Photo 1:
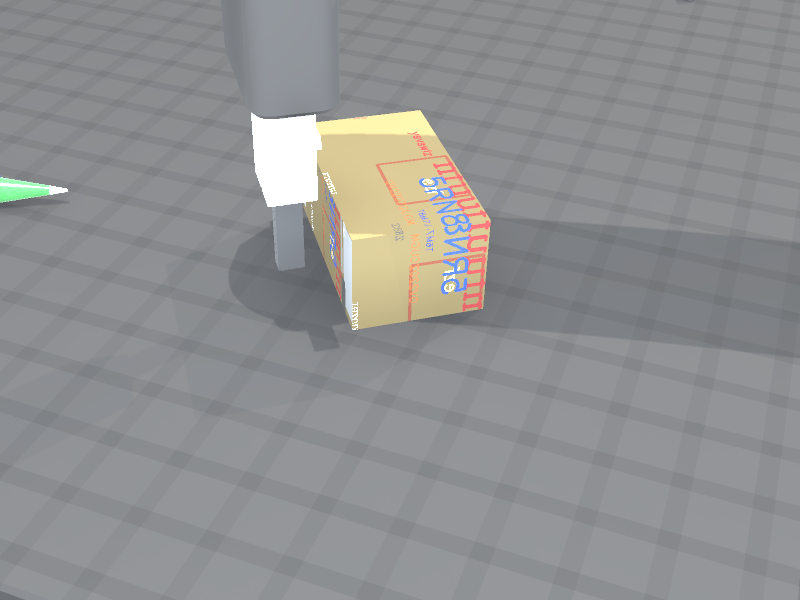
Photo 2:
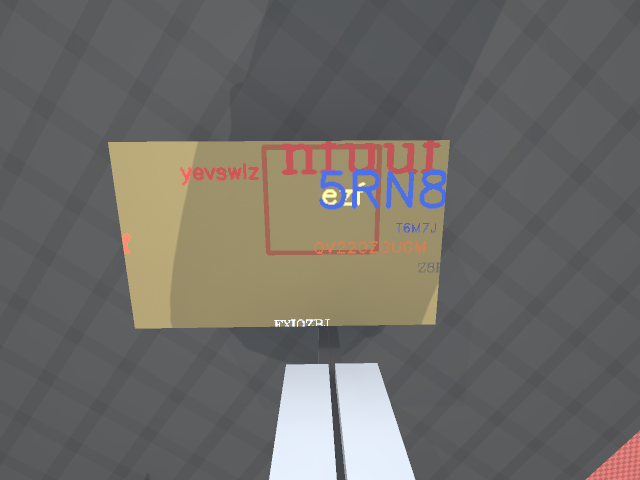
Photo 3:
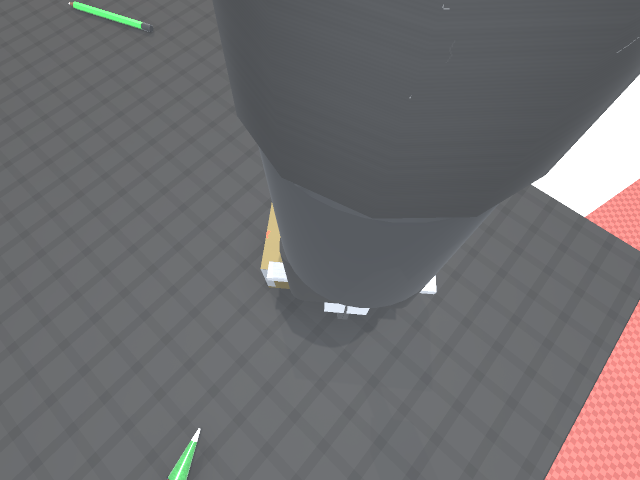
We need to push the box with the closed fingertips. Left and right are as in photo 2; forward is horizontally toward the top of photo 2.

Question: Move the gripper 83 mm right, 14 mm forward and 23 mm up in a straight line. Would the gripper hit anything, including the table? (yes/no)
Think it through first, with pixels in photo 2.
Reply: Path of the gripper's tip: [326, 329] to [536, 324]
Height above the table: 14 mm to 37 mm
Nothing is in the way.
Answer: no
